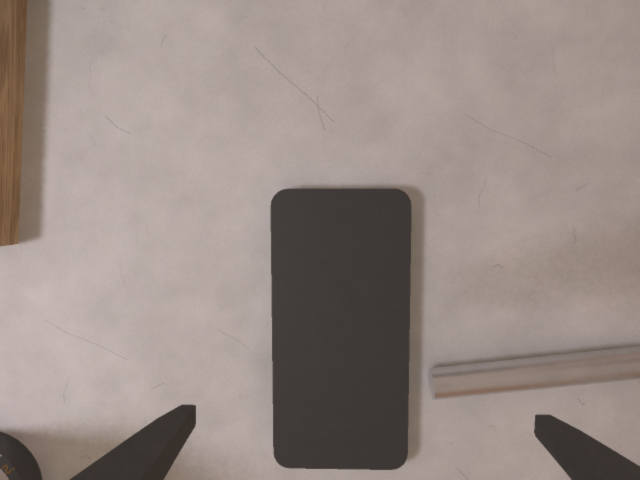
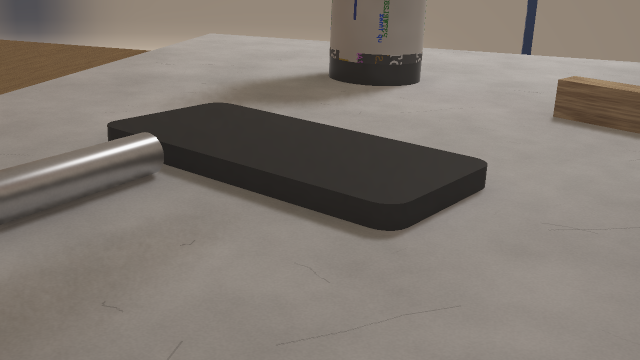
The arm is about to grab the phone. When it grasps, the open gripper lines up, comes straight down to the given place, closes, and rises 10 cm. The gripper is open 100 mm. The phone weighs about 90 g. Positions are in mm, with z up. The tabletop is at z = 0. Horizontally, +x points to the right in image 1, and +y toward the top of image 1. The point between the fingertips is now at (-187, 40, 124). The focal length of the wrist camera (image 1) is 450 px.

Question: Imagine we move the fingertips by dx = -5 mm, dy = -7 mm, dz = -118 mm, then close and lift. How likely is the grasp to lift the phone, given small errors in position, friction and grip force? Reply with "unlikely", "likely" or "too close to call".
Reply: likely
